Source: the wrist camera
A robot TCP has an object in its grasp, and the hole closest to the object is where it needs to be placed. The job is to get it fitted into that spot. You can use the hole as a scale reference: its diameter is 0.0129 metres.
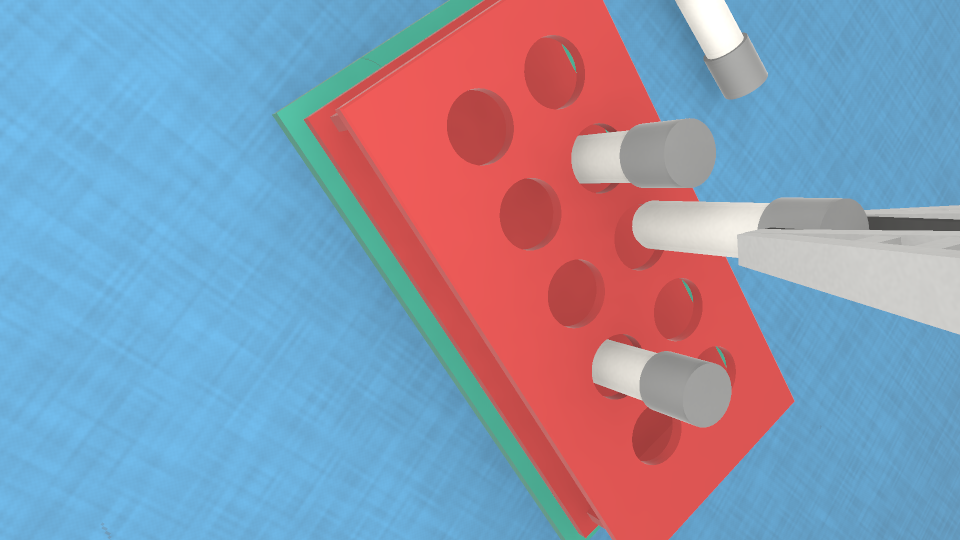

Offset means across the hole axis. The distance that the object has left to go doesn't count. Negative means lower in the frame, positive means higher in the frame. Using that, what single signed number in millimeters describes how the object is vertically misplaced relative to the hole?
+3 mm
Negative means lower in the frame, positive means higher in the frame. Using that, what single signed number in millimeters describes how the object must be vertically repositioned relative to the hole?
-3 mm
